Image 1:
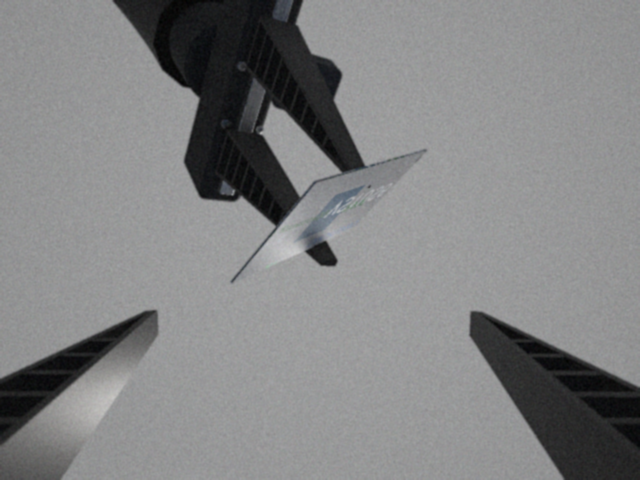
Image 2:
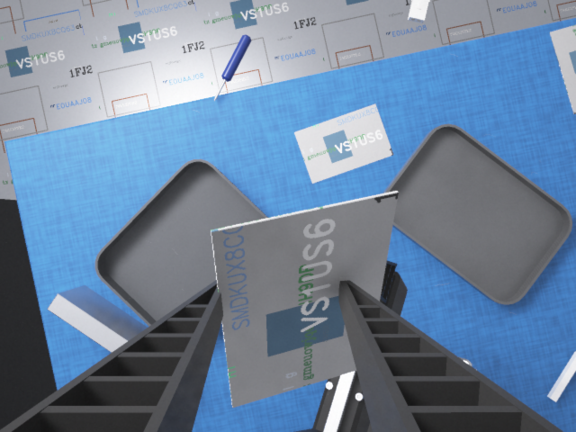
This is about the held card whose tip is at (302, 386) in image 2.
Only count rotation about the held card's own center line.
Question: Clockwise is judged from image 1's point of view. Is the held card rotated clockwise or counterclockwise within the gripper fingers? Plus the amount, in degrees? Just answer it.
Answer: clockwise, 18°
